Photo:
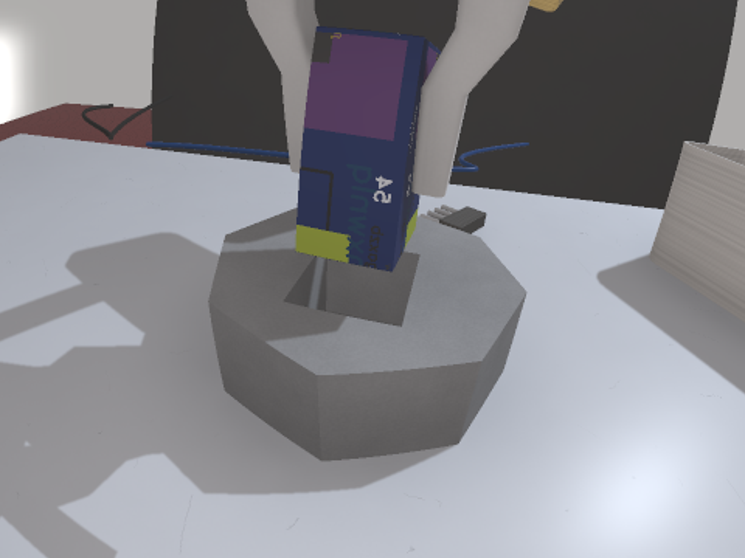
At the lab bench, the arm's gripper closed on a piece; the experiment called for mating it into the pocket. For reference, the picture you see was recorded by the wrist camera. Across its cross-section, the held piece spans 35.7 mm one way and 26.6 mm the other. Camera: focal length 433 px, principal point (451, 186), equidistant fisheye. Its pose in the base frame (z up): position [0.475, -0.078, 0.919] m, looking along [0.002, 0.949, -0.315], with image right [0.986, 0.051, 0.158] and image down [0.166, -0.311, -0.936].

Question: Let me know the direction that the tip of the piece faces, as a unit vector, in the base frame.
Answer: [0.01, -0.10, -1.00]

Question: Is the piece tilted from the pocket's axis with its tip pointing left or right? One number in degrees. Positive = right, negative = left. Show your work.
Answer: Tip at (361, 239)
50 mm back along its center line: (381, 67)
If it were straight, that would be at (380, 67)
The difference has a component of 1.9 px right
At about 3.73 px/mm, that's 1.9 / 3.73 = 0.5 mm
Its back end leans asin(0.5 / 50) = 1° that way, so its tip points left
So: -1

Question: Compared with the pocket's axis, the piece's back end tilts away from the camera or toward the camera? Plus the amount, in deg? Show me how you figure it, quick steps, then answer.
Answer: If it were straight, the piece would be seen about 63° from end-on
It's seen about 69° from end-on
Its back end leans 69 - 63 = 6° away from the camera, so its tip points toward the camera
So: Away, 6°

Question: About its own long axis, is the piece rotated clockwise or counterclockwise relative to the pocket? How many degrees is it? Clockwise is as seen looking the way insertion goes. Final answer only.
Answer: Clockwise, 3°

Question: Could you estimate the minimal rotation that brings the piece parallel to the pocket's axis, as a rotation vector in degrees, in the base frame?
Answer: [6, 1, 0]

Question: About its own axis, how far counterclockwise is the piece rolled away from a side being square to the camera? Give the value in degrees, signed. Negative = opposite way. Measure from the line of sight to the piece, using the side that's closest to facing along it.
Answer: -14

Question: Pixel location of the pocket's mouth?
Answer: (359, 275)

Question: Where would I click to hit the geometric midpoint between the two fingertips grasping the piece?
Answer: (369, 174)

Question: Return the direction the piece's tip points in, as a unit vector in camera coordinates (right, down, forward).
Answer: [-0.15, 0.96, 0.22]

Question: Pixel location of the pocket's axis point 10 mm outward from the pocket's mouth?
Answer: (361, 247)

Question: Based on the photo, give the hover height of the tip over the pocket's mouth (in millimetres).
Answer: 13.2 mm

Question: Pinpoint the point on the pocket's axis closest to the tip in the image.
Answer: (362, 238)

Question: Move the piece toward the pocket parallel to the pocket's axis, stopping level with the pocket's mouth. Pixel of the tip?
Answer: (358, 277)
